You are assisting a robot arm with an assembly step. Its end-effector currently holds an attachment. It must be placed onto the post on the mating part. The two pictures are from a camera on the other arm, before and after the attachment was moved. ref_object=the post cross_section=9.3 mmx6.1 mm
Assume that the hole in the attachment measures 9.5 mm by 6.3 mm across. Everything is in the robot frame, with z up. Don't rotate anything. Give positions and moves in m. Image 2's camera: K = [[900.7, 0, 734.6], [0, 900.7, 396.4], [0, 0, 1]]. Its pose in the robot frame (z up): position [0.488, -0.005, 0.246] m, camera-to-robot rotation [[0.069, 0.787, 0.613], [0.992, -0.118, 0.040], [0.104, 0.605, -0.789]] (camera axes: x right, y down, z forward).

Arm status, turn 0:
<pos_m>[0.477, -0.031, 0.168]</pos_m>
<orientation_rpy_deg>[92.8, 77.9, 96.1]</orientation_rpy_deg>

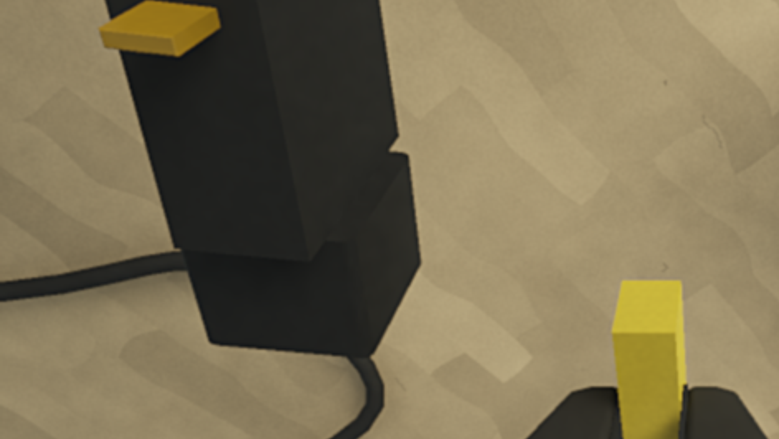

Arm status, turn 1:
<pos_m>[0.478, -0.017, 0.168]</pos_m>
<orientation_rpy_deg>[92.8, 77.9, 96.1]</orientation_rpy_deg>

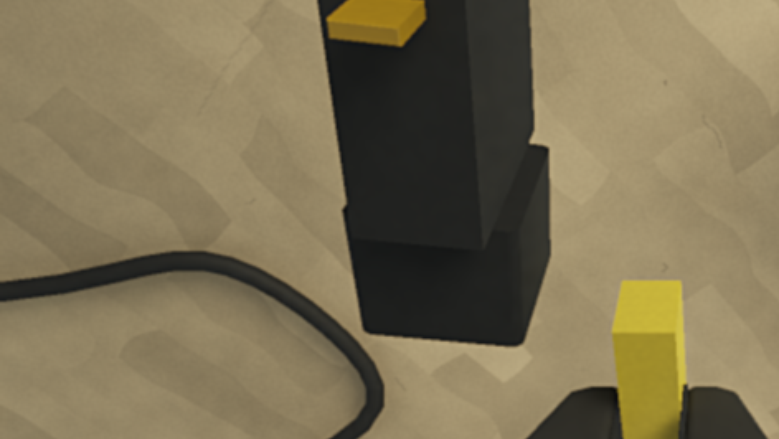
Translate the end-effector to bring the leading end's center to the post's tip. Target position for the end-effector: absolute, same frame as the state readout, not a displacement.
[0.480, 0.001, 0.171]

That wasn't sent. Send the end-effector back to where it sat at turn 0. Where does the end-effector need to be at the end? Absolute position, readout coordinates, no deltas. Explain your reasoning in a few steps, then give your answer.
Now at [0.478, -0.017, 0.168]
Move by [-0.001, -0.014, 0.000]
x: 0.478 - 0.001 = 0.477
y: -0.017 - 0.014 = -0.031
z: 0.168 + 0.000 = 0.168
Final answer: [0.477, -0.031, 0.168]
